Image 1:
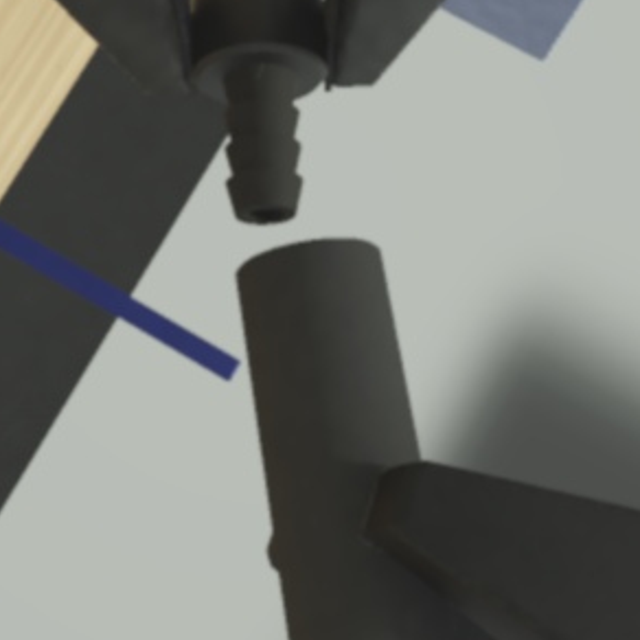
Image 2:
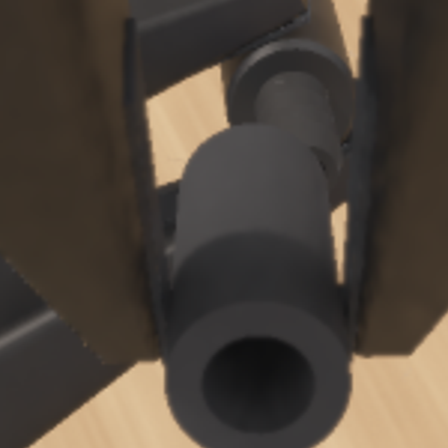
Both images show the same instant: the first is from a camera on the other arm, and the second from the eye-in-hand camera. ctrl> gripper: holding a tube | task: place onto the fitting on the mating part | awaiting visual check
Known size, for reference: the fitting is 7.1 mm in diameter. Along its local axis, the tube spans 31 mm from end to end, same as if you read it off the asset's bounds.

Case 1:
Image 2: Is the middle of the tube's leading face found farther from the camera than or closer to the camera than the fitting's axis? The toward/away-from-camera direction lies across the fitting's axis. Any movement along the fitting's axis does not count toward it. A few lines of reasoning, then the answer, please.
Image 2: leading end at (253, 194), fitting at (306, 175)
Image 1: leading end at (307, 261), fitting at (265, 215)
Let g be the gap along the axis, d the offset away from image 2's camera, and s the offset to the right in image 2
s ≈ -4.7 mm
In image 2 it looks 0.6 mm out along the axis: 0.48 g + 0.88 d + 0.03 s = 0.6
In image 1 it looks 4.0 mm out along the axis: 0.95 g - 0.09 d + 0.31 s = 4.0
Solving: g = 5.5 mm, d = -2.2 mm
Answer: Closer
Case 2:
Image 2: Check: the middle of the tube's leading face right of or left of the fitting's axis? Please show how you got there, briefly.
Leading end at (253, 194), fitting at (306, 175)
Gap along the axis ≈ 5.5 mm
Pushed straight on, it lands at (249, 163)
Its miss has a component of 54.4 px left
Scale that way ≈ 11.54 px/mm
Offset = 54.4 / 11.54 = 4.7 mm
Answer: Left
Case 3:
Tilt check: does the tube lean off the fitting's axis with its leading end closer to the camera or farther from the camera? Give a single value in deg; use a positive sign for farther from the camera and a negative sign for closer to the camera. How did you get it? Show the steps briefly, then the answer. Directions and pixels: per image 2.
Leading end at (253, 194)
30 mm back along its center line: (258, 377)
If it were straight, that would be at (283, 411)
The difference has a component of 36.9 px closer to the camera
At about 12.01 px/mm, that's 36.9 / 12.01 = 3.1 mm
Its back end leans asin(3.1 / 30) = 6° that way, so its leading end points farther from the camera
Answer: 6
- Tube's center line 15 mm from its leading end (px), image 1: (337, 440)
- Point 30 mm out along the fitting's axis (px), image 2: (346, 376)
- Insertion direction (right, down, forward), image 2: [-0.09, -0.66, 0.74]
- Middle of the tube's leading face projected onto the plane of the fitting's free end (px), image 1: (304, 199)
